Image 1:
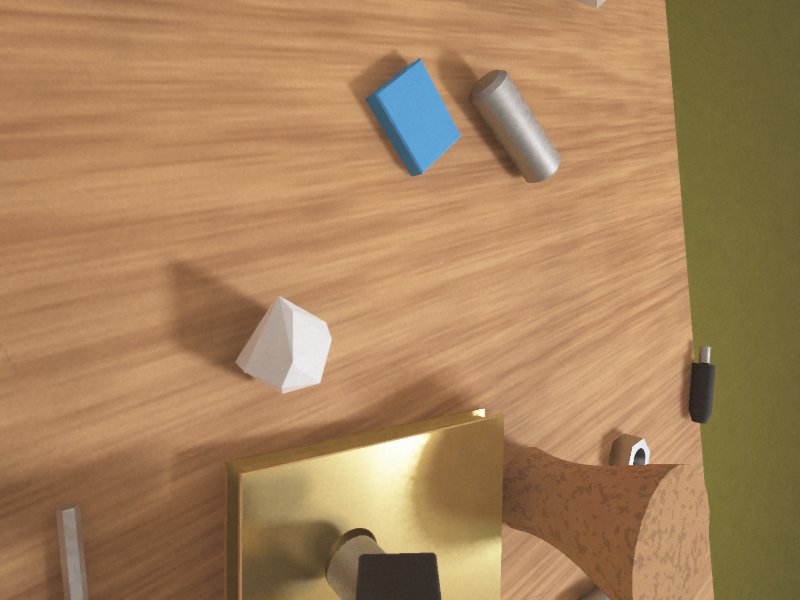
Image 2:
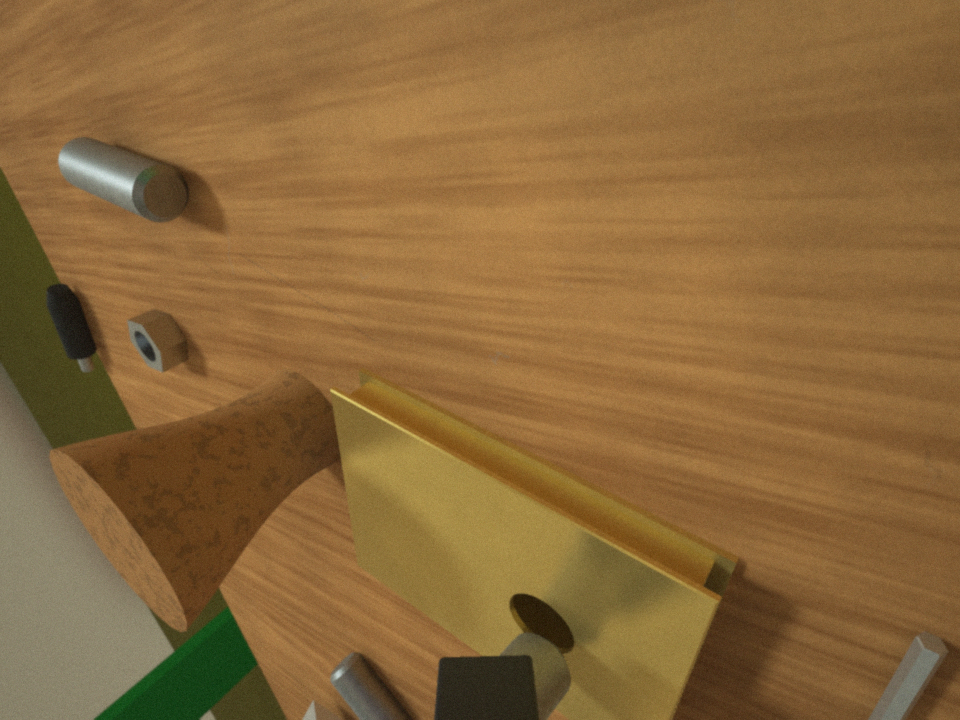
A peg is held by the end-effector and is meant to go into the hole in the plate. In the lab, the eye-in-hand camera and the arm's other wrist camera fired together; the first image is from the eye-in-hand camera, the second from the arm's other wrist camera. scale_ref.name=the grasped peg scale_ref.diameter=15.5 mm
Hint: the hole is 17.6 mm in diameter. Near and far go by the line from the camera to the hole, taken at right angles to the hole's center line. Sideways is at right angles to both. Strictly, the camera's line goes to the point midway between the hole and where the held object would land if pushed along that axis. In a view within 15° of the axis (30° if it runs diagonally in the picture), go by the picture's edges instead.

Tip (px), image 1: (348, 558)
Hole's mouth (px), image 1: (352, 559)
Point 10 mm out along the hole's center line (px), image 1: (372, 576)
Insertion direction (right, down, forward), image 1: [-0.61, -0.03, 0.79]
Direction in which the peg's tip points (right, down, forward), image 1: [-0.63, -0.23, 0.74]
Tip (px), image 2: (545, 659)
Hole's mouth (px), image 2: (540, 623)
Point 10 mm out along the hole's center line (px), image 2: (516, 658)
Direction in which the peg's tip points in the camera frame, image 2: [0.60, -0.25, 0.76]
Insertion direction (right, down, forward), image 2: [0.58, -0.44, 0.68]
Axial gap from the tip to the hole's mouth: 0.0045 m
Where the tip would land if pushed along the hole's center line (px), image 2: (555, 643)
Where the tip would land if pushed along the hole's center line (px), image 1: (339, 550)

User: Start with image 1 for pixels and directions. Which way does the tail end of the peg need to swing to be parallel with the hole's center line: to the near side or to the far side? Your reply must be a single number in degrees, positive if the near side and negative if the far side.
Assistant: 10

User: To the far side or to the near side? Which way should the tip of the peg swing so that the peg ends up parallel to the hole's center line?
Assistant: Far side

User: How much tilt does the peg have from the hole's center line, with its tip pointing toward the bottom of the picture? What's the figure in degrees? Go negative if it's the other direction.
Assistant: -6

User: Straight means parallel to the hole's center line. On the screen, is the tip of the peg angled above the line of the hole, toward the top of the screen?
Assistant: Yes

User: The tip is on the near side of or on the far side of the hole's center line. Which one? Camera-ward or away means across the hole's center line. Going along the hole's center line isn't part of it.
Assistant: Near side

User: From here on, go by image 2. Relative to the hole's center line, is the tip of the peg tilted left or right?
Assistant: Right

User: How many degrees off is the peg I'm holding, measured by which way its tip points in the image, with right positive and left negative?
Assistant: 5°
